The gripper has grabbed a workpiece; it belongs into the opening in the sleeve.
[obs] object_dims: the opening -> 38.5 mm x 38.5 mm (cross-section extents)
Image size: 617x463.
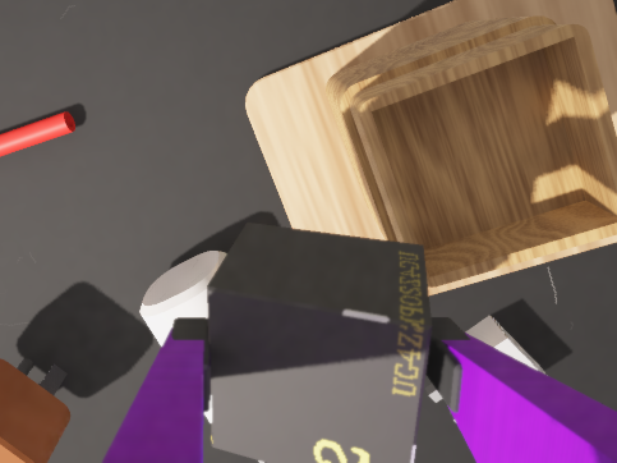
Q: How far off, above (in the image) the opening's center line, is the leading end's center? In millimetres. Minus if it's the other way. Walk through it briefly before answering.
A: Leading end at x=326, y=305, opening at x=496, y=165
Gap along the axis ≈ 15.6 mm
Pushed straight in, it lands at x=319, y=268
Its miss has a component of 110.9 px down in the image
Scale that way ≈ 4.52 px/mm
Offset = 110.9 / 4.52 = 24.5 mm
Answer: -24.5
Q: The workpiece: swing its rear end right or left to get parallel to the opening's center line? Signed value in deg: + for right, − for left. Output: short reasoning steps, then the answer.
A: Leading end at x=326, y=305
20 mm back along its center line: x=310, y=379
If it were straight, that would be at x=339, y=373
The difference has a component of 28.0 px left
At about 6.7 px/mm, that's 28.0 / 6.7 = 4.2 mm
Its rear end leans asin(4.2 / 20) = 12° that way, so its leading end points right
Answer: +12
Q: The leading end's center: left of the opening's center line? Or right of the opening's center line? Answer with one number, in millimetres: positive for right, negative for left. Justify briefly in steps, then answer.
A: Leading end at x=326, y=305, opening at x=496, y=165
Gap along the axis ≈ 15.6 mm
Pushed straight in, it lands at x=319, y=268
Its miss has a component of 166.6 px left
Scale that way ≈ 4.96 px/mm
Offset = 166.6 / 4.96 = 33.6 mm
Answer: -33.6
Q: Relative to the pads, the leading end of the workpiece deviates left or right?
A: right
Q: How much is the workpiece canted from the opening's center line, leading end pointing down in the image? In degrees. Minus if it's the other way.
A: -5
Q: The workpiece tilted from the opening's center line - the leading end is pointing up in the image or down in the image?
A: up
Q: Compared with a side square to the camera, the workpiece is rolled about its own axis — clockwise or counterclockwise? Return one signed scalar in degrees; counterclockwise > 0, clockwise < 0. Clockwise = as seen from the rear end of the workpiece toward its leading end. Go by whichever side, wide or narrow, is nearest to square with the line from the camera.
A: +7
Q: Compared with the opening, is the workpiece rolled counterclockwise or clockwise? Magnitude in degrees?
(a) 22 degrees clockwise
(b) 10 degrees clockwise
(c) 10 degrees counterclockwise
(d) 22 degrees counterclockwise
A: a
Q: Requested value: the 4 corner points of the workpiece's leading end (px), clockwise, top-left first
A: x=249, y=223, x=420, y=245, x=403, y=387, x=249, y=354
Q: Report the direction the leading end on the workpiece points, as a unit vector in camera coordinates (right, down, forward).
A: [0.33, -0.30, 0.89]
